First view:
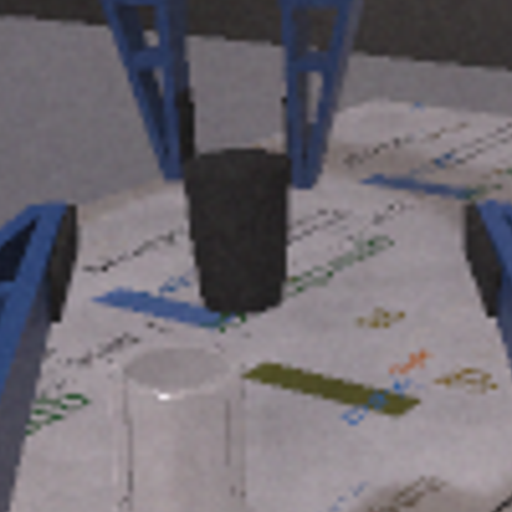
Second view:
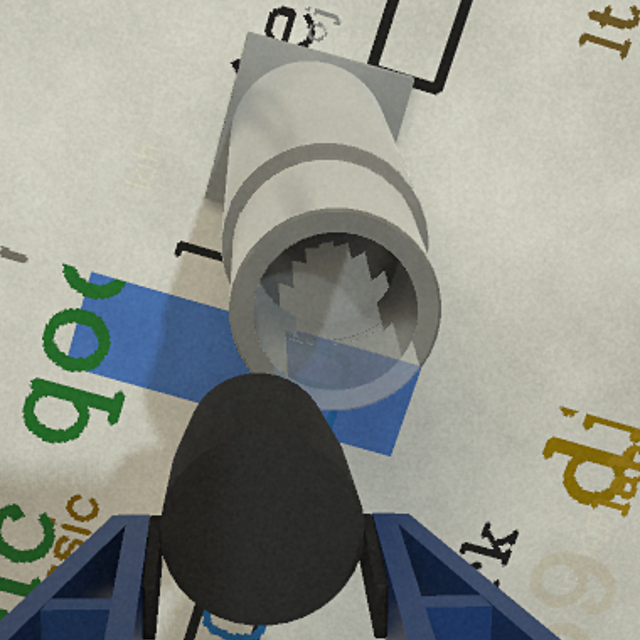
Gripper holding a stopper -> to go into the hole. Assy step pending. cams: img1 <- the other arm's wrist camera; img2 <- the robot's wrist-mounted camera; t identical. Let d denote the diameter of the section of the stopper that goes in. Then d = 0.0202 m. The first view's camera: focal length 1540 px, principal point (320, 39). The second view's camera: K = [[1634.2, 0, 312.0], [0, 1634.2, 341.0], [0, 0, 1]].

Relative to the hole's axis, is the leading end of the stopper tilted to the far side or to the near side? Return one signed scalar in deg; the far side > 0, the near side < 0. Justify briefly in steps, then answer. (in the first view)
If it were straight, the stopper would be seen about 70° from end-on
It's seen about 69° from end-on
Its tail end leans 70 - 69 = 1° to the near side, so its leading end points to the far side
=> 1
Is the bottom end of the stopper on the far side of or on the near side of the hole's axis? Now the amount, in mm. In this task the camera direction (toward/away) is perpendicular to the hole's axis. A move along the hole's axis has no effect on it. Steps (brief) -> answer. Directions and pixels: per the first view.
The first view: leading end at (243, 299), hole at (176, 367)
The second view: leading end at (257, 439), hole at (335, 312)
Let g be the gap along the axis, d the offset away from the first view's camera, and s the offset to the right in the first view
s ≈ 13.8 mm
In the first view it looks 12.9 mm out along the axis: 0.93 g + 0.38 d - 0.01 s = 12.9
In the second view it looks 13.8 mm out along the axis: 0.29 g + 0.94 d + 0.19 s = 13.8
Solving: g = 10.5 mm, d = 8.7 mm
=> 8.7 mm to the far side
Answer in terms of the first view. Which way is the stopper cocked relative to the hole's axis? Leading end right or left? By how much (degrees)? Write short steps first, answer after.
Leading end at (243, 299)
20 mm back along its center line: (238, 206)
If it were straight, that would be at (241, 205)
The difference has a component of 3.0 px left
At about 4.93 px/mm, that's 3.0 / 4.93 = 0.6 mm
Its tail end leans asin(0.6 / 20) = 2° that way, so its leading end points right
=> 2° right
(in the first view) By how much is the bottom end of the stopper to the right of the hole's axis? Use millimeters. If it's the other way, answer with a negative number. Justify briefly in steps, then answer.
Leading end at (243, 299), hole at (176, 367)
Gap along the axis ≈ 10.6 mm
Pushed straight in, it lands at (244, 348)
Its miss has a component of 67.8 px right
Scale that way ≈ 4.92 px/mm
Offset = 67.8 / 4.92 = 13.8 mm
=> 13.8
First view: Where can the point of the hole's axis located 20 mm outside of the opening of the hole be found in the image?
(173, 271)
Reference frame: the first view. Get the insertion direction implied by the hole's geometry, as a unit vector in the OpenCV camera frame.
[0.01, 0.98, 0.18]
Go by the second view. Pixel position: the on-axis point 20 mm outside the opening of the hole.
(343, 363)
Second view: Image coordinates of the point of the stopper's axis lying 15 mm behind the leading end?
(259, 483)
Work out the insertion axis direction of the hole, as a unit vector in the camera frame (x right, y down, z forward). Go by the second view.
[-0.03, -0.30, 0.95]
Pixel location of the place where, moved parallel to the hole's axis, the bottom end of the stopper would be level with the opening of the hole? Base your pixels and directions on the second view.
(257, 409)
